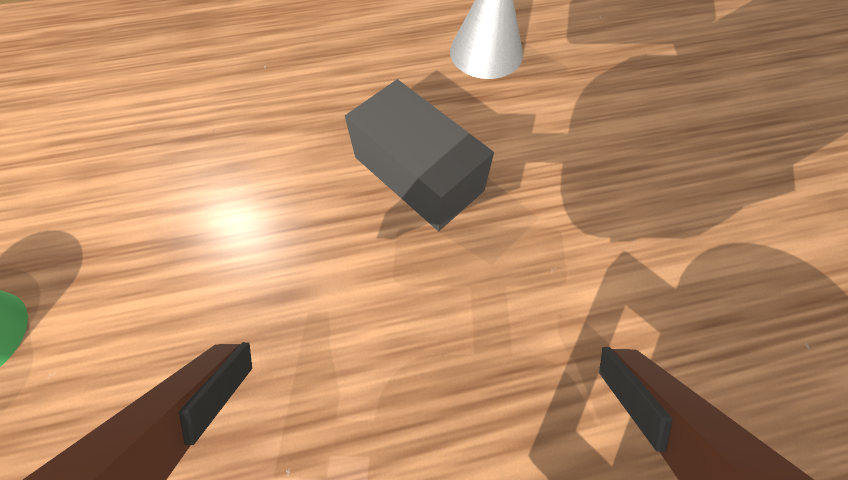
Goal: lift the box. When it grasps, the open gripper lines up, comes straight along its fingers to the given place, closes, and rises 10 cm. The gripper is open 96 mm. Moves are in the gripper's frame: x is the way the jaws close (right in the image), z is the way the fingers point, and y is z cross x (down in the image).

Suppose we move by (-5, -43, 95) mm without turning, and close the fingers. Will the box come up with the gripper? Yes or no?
Yes
